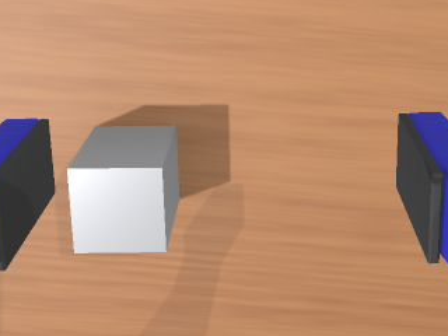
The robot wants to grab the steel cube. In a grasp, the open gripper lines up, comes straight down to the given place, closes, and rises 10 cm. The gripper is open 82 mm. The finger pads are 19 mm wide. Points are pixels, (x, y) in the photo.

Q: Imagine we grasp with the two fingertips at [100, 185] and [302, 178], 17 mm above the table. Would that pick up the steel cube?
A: No
